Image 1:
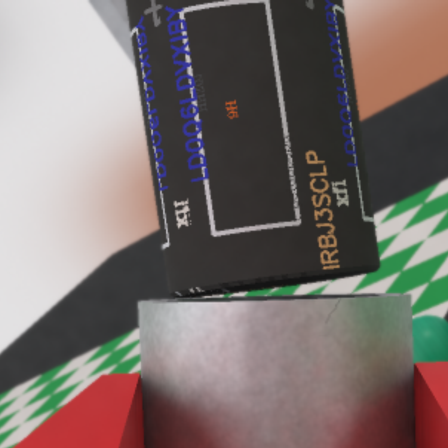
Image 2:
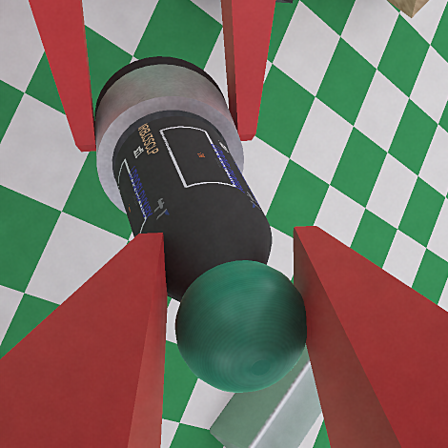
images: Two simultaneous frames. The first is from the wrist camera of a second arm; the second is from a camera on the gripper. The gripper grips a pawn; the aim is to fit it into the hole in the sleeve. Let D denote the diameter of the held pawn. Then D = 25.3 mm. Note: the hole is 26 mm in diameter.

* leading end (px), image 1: [276, 284]
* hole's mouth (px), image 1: [276, 297]
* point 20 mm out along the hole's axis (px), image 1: [270, 129]
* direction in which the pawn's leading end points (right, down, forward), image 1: [0.14, 0.99, 0.04]
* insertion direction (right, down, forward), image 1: [0.02, 1.00, 0.07]
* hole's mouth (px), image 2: [172, 163]
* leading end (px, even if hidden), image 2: [172, 166]
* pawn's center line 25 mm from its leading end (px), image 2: [197, 223]
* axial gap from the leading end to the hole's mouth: 1.6 mm
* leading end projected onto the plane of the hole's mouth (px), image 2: [172, 163]
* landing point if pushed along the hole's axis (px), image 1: [277, 297]
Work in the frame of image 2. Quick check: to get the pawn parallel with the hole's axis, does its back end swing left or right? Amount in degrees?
left, 5.7°
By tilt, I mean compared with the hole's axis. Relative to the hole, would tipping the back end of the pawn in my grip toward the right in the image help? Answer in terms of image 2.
No
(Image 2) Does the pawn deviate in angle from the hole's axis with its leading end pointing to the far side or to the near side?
near side
